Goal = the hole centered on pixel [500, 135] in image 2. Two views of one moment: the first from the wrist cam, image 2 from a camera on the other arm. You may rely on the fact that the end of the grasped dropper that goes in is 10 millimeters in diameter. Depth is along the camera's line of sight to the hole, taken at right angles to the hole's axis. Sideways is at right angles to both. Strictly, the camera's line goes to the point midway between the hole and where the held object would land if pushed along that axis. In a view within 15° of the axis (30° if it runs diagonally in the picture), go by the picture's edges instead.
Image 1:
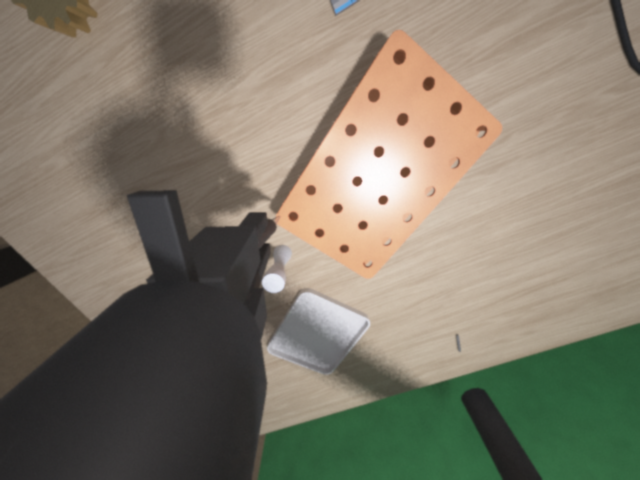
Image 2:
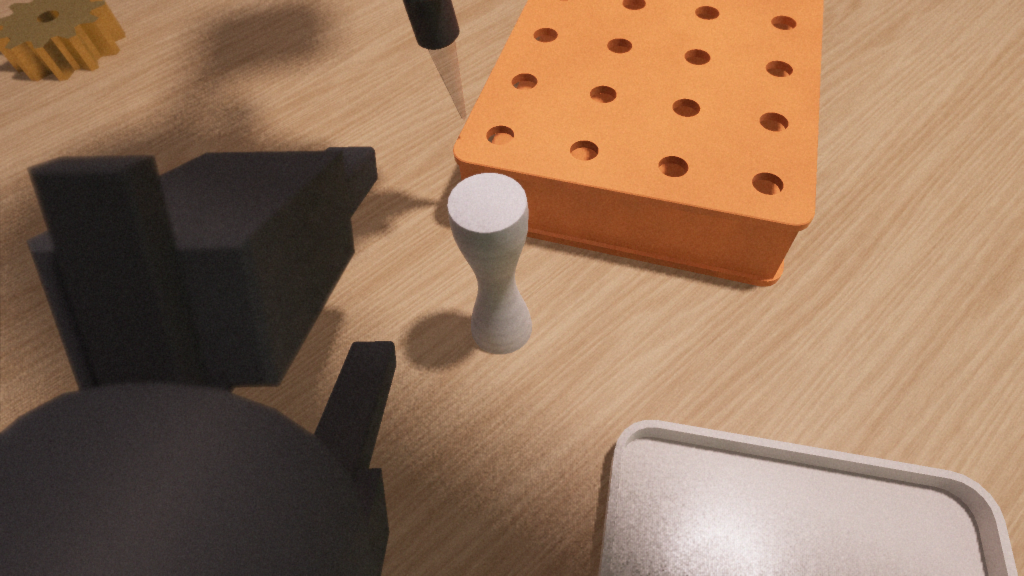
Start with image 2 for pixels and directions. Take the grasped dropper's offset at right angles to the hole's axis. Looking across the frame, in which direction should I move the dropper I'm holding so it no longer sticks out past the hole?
To the right.
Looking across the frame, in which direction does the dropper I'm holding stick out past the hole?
To the left.
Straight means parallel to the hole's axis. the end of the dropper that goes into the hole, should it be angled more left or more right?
left
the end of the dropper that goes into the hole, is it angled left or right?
right
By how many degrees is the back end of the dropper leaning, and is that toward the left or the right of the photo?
8°, toward the left.
